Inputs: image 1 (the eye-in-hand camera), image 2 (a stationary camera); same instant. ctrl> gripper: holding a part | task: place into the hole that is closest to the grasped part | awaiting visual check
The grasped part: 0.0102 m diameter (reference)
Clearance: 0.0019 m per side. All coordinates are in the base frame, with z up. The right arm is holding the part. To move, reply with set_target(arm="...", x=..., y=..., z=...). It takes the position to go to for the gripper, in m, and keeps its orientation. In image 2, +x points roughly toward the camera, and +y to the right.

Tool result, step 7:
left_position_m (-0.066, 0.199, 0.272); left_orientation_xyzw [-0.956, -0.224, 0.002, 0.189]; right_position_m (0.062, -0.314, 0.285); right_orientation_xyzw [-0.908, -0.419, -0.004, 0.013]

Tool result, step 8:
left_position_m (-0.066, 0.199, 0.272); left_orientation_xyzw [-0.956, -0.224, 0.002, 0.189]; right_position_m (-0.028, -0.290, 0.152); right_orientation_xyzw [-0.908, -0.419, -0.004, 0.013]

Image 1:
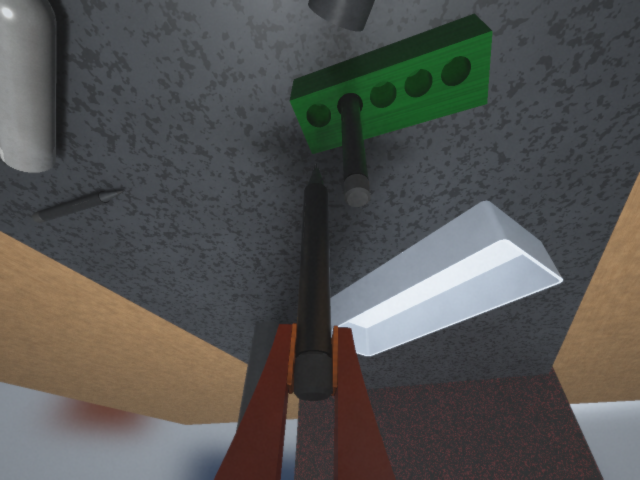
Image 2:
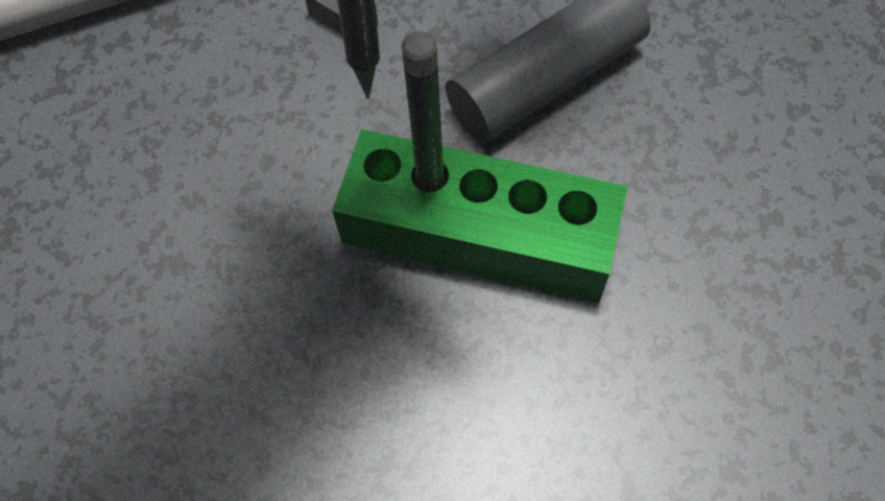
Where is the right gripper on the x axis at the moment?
-0.028 m

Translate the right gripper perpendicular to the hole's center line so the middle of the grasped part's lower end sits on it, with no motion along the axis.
set_target(arm="right", x=-0.029, y=-0.289, z=0.152)

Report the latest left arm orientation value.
[-0.956, -0.224, 0.002, 0.189]
